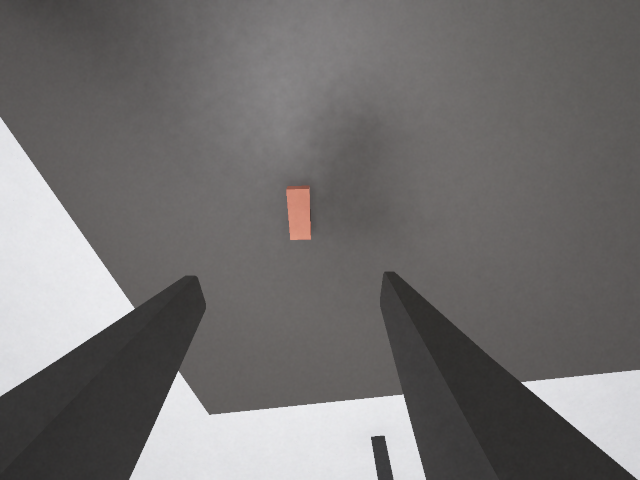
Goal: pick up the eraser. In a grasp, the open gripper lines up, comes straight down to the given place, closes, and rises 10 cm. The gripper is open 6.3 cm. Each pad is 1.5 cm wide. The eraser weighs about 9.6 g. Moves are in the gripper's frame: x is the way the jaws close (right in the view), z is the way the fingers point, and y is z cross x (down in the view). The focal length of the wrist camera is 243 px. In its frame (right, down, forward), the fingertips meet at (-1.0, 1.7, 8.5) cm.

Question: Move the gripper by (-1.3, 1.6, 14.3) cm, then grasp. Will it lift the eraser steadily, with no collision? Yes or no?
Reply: No

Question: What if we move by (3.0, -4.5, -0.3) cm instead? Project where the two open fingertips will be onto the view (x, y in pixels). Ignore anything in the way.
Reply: (271, 158) and (518, 154)

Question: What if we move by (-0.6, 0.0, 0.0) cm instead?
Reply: (185, 291) and (364, 287)

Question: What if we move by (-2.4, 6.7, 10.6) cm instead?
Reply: (244, 271) and (316, 270)

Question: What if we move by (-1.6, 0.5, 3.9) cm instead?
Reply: (205, 248) and (331, 245)
